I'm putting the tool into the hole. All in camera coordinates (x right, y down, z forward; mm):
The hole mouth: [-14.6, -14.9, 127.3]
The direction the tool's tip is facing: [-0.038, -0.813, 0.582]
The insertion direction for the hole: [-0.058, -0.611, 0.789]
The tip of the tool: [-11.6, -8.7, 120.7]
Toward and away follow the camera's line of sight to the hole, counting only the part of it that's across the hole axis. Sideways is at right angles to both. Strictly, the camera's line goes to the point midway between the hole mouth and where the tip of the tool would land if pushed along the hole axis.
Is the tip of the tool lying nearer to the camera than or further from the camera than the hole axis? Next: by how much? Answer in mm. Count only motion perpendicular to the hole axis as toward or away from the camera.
further, 1 mm

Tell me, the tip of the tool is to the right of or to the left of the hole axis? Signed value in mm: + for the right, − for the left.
3

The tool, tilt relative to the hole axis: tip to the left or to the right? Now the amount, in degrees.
left, 1°

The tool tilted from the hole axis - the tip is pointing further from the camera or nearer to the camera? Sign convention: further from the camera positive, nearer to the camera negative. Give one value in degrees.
-17
